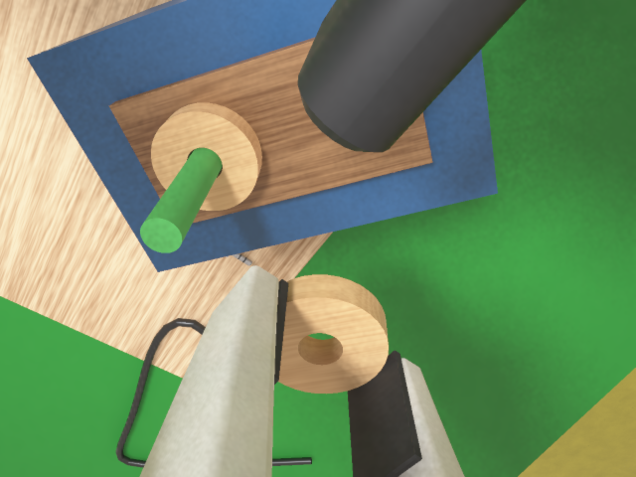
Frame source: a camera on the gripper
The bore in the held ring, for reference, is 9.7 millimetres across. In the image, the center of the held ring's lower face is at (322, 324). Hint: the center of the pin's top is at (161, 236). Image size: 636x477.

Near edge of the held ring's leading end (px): (342, 277)
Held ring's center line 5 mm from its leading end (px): (320, 340)
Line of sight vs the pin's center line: 39°
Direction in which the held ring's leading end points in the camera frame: [0.05, -0.55, 0.83]
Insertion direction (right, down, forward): [0.05, -0.55, 0.83]
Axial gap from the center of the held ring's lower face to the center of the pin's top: 2 mm
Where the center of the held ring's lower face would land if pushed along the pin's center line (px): (322, 319)

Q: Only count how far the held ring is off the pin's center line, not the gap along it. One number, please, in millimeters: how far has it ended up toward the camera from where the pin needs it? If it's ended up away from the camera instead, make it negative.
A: -11 mm

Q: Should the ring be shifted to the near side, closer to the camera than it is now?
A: Yes
